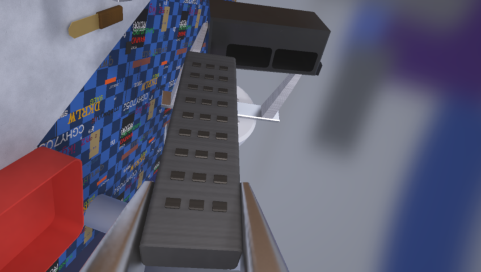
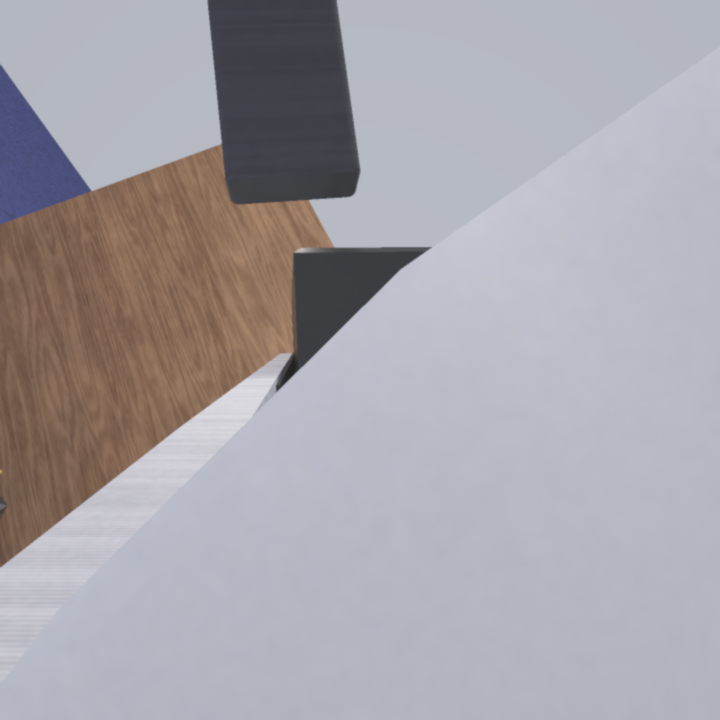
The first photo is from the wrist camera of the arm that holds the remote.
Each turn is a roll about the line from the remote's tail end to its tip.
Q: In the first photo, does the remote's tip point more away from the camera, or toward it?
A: Away
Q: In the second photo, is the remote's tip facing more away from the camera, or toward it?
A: Toward
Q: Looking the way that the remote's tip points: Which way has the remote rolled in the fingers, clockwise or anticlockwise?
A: Clockwise
